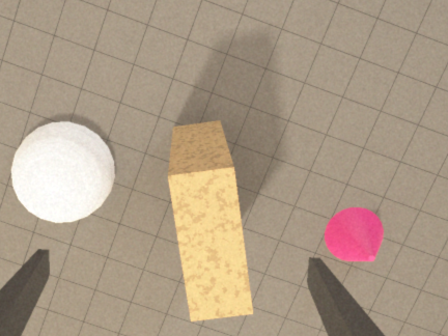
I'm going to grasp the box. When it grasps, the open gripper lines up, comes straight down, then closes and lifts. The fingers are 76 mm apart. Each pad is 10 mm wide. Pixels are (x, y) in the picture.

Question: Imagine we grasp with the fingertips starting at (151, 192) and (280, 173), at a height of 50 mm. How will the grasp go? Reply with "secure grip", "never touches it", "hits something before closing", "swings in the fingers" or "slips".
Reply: secure grip
